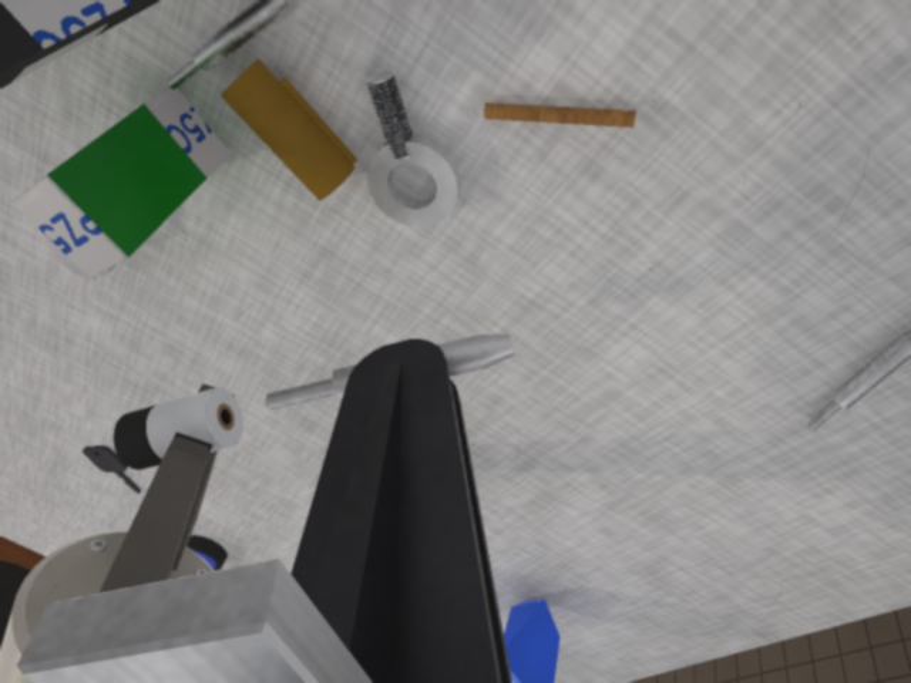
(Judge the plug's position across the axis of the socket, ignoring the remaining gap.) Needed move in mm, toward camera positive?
-17 mm

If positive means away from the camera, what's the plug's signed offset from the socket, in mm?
-17 mm

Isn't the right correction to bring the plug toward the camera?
No

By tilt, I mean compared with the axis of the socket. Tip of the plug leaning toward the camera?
Yes

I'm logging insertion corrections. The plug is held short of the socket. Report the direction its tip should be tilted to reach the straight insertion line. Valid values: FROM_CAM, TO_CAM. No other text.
FROM_CAM

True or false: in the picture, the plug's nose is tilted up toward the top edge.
True

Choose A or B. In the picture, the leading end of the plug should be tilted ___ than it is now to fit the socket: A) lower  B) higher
A

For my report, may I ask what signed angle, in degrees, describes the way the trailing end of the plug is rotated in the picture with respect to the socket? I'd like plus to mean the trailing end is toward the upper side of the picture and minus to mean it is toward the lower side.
-2°
